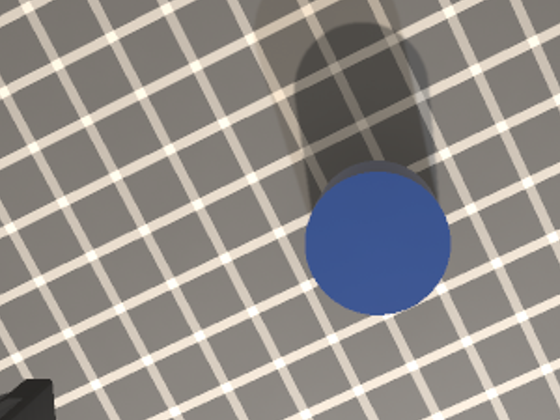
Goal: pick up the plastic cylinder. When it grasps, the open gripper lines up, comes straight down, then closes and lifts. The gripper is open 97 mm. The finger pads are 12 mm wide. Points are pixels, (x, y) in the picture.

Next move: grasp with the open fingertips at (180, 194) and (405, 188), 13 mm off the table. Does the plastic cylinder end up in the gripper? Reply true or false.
false
